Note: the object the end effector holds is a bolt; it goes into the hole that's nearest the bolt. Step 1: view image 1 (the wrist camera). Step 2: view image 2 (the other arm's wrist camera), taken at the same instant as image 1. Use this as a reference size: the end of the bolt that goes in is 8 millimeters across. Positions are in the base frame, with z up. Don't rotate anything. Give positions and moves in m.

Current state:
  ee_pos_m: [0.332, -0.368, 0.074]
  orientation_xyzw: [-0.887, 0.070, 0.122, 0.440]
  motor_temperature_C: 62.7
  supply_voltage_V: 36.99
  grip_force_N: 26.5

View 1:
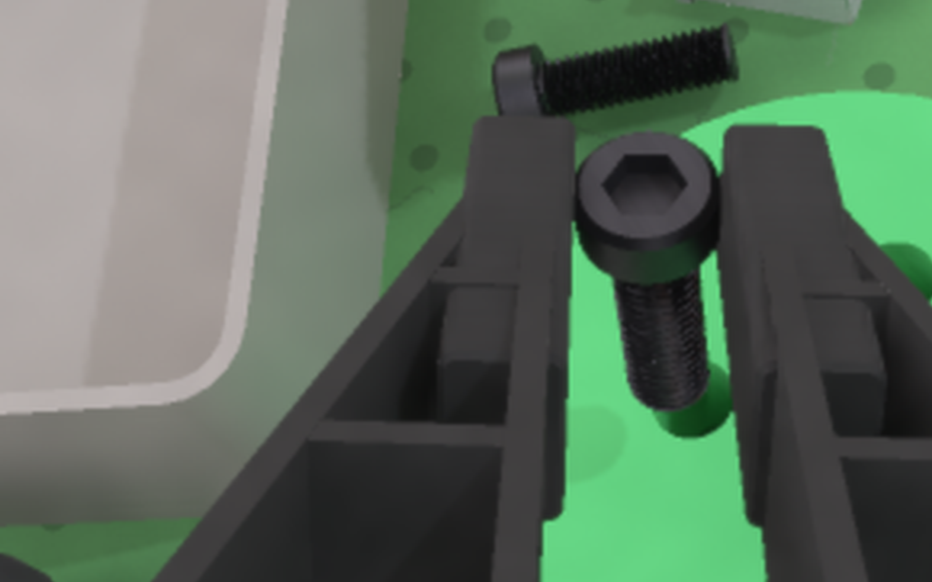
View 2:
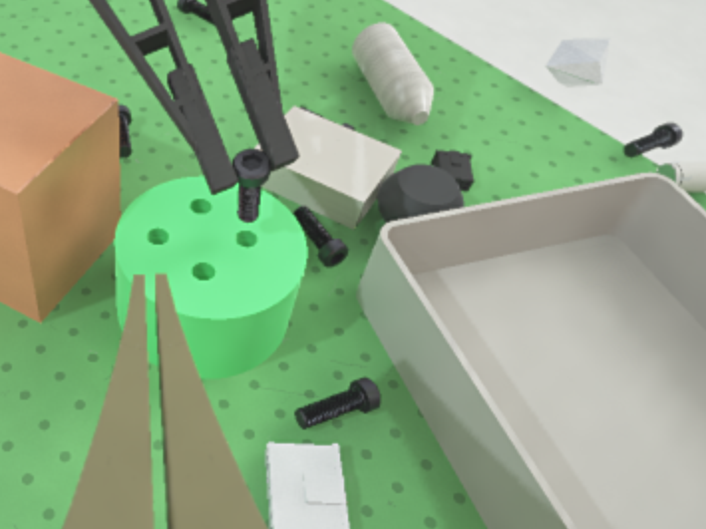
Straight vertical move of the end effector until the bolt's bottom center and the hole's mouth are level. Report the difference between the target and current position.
[0.000, 0.000, -0.011]
